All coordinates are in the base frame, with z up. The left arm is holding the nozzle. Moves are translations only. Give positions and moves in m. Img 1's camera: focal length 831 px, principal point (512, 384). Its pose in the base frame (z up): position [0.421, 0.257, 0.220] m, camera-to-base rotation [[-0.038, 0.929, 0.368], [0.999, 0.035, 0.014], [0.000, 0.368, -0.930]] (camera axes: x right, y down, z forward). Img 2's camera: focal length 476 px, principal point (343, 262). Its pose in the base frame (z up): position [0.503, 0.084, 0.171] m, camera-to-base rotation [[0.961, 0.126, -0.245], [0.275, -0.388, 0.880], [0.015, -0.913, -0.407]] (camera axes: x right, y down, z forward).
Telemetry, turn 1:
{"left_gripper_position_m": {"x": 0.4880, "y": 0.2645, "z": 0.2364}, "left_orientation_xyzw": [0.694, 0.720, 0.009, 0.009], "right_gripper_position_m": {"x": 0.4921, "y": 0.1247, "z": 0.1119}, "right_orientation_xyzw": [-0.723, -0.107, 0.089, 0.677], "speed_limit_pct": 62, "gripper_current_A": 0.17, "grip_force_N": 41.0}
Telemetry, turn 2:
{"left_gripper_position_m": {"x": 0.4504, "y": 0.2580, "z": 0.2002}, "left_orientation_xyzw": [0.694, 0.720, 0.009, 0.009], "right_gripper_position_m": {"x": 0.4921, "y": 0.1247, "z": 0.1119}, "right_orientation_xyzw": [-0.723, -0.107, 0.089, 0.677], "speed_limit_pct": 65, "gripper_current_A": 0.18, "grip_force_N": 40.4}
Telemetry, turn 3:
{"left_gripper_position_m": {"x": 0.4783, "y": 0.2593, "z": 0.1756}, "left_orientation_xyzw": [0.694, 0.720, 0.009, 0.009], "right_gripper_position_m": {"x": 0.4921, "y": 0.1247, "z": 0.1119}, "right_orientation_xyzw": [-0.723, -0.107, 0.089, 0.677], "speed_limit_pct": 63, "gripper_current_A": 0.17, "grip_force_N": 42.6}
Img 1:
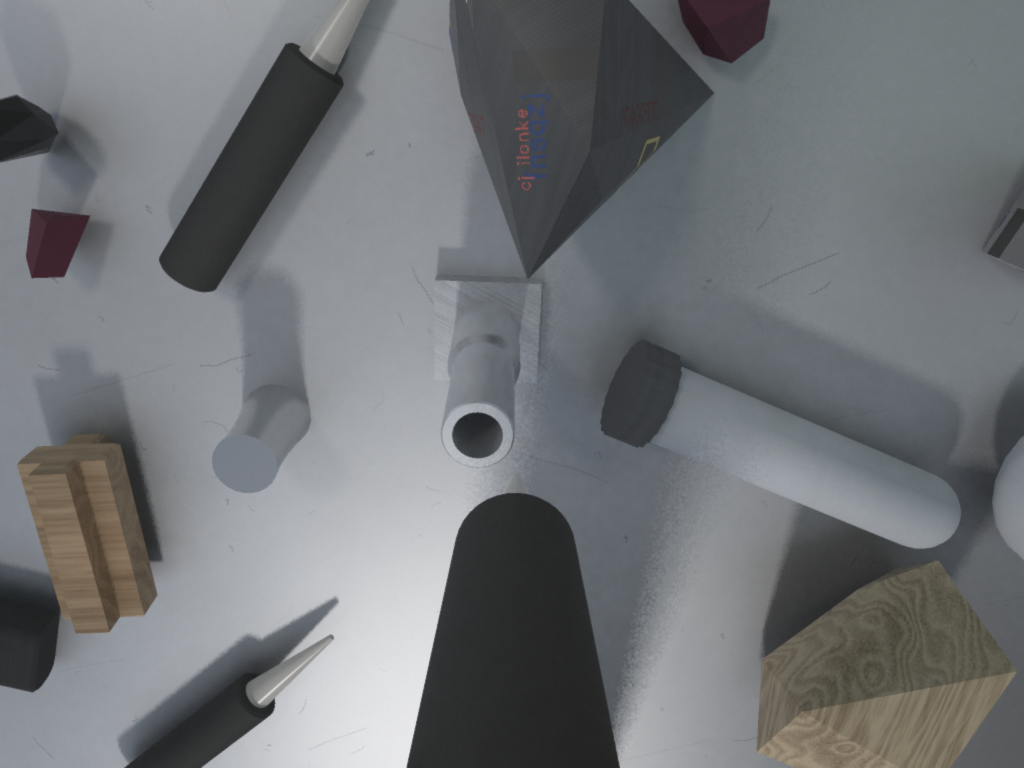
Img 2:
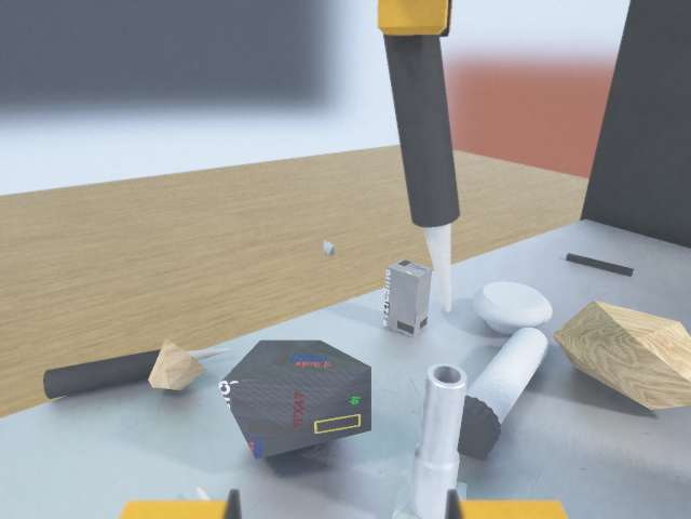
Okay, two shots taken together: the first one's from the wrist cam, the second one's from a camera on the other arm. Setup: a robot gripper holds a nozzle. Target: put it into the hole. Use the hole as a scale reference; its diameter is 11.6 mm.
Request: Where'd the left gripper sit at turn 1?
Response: {"x": 0.4880, "y": 0.2645, "z": 0.2364}
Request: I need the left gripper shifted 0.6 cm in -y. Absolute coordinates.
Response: {"x": 0.4783, "y": 0.2533, "z": 0.1756}
